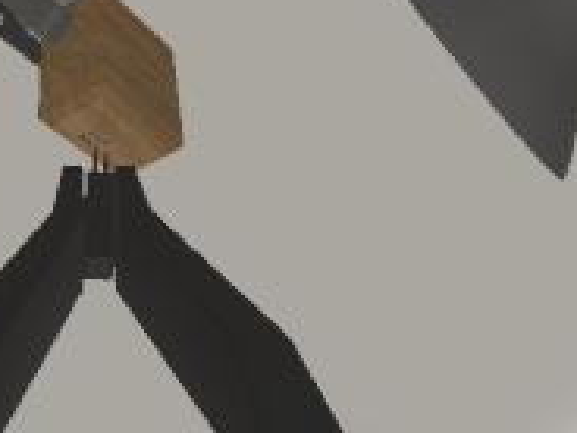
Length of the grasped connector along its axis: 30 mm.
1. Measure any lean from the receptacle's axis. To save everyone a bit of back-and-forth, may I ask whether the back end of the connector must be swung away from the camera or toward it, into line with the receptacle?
Away

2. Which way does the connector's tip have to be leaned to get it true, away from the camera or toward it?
Toward

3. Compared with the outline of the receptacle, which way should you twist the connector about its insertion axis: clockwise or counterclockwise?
Twist it counterclockwise.

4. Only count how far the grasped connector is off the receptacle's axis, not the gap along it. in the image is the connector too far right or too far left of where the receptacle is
too far right
